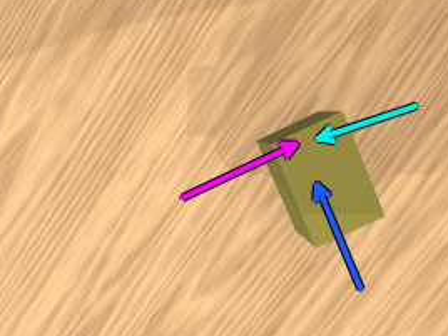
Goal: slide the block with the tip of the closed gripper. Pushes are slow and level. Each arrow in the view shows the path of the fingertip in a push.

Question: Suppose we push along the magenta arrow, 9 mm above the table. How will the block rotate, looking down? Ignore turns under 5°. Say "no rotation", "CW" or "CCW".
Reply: CW
